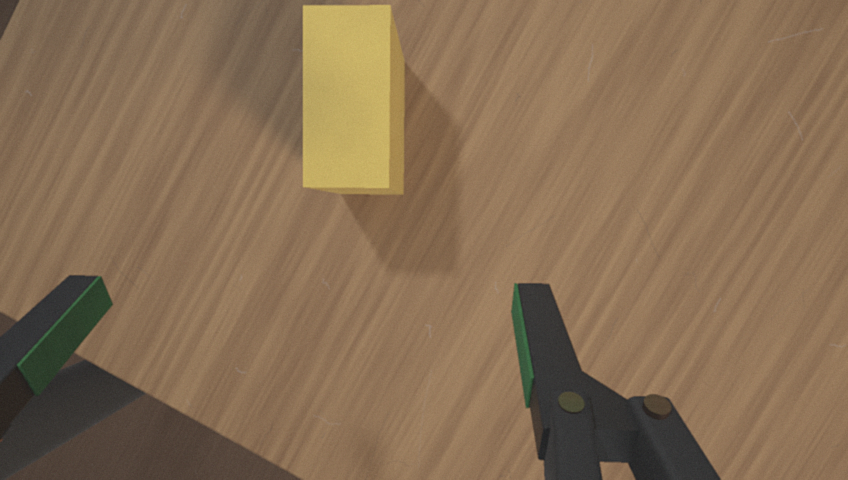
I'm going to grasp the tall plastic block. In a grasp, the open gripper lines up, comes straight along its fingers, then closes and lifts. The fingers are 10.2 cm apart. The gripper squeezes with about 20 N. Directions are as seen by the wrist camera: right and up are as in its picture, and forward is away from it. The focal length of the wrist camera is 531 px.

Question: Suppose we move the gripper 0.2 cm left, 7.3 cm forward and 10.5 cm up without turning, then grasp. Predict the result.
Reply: It's held firmly, and lifts cleanly.
